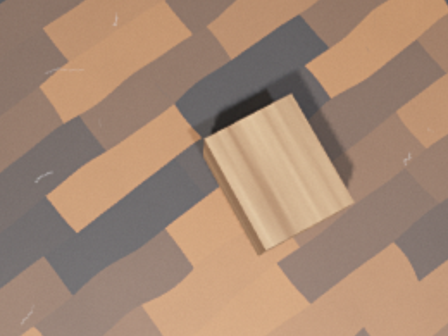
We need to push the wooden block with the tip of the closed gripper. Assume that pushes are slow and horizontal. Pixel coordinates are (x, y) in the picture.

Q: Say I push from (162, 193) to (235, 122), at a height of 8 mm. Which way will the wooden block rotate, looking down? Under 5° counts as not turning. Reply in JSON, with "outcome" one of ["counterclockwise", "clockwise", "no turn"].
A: {"outcome": "clockwise"}
